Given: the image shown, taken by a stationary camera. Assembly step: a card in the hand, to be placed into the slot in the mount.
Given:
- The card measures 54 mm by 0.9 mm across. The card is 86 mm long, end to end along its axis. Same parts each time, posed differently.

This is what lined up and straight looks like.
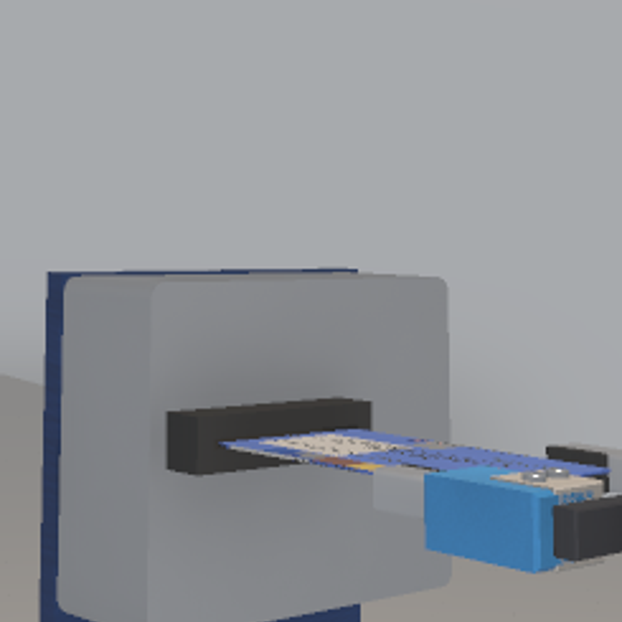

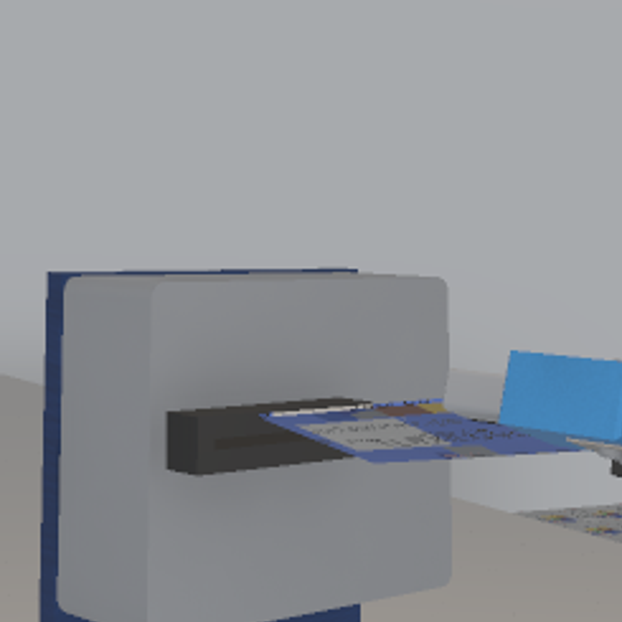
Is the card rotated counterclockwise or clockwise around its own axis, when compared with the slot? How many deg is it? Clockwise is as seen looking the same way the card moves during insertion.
Clockwise, 17°

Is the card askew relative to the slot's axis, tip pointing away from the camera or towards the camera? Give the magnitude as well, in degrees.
Towards, 9°

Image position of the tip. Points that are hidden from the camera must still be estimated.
(318, 439)

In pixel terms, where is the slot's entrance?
(288, 437)

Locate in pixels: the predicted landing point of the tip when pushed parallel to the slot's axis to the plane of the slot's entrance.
(272, 432)

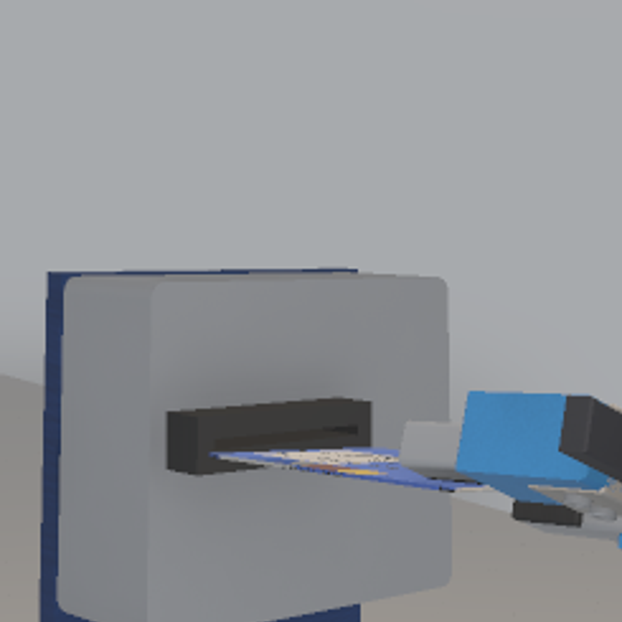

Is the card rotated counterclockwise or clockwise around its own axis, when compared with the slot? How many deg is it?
Clockwise, 2°

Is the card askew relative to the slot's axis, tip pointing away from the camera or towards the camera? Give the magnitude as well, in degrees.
Away, 7°

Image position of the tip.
(295, 452)

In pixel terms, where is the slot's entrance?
(288, 437)

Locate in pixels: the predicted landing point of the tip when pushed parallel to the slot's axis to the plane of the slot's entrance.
(215, 437)
